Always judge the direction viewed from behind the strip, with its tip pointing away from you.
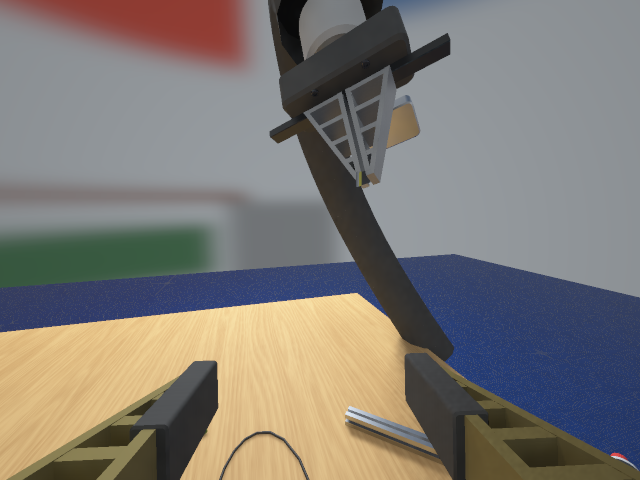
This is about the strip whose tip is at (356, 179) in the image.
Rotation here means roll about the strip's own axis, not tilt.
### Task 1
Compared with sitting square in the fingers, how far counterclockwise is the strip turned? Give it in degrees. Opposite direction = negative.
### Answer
20

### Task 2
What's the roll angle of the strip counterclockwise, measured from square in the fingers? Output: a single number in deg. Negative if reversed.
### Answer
20
